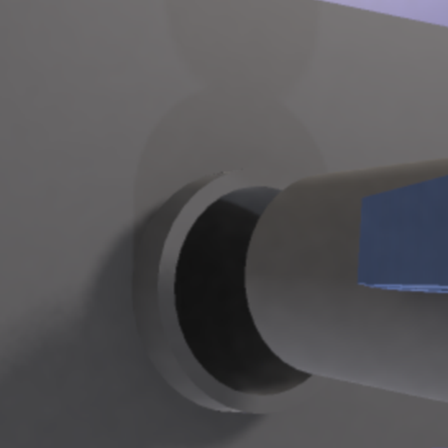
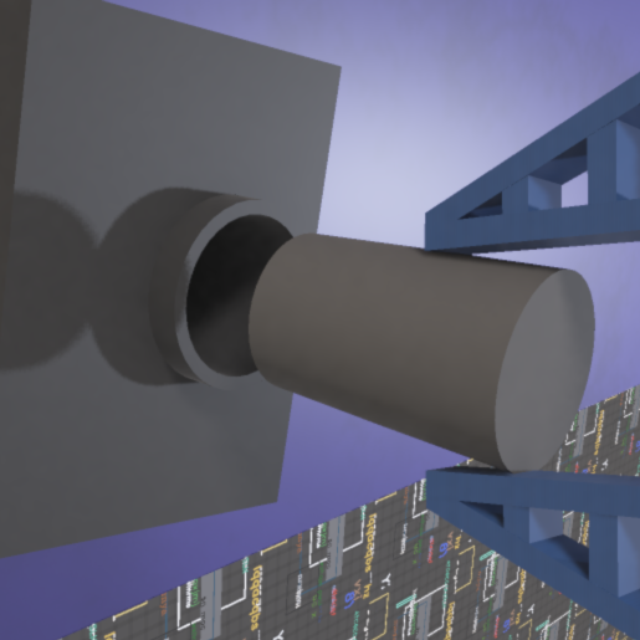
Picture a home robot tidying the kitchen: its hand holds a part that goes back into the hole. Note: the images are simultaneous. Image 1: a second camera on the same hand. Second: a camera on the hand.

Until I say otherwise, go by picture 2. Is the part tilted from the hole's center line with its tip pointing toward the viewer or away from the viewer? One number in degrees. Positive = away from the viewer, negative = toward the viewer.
-3.5
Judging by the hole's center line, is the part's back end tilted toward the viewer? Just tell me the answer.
No
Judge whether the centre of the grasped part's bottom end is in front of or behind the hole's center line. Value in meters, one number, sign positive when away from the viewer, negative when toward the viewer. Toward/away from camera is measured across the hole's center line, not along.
-0.0015
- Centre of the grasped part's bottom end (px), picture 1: [328, 274]
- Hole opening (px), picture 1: [264, 290]
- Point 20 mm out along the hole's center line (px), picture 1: [372, 285]
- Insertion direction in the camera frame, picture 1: [-0.61, 0.04, 0.79]
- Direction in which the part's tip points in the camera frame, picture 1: [-0.61, -0.03, 0.80]
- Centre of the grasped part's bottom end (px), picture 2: [301, 311]
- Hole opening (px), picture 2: [248, 296]
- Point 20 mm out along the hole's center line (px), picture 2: [350, 324]
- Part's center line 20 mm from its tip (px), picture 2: [420, 341]
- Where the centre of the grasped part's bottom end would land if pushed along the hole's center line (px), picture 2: [241, 295]
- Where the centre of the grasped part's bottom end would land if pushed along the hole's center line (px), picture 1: [265, 278]
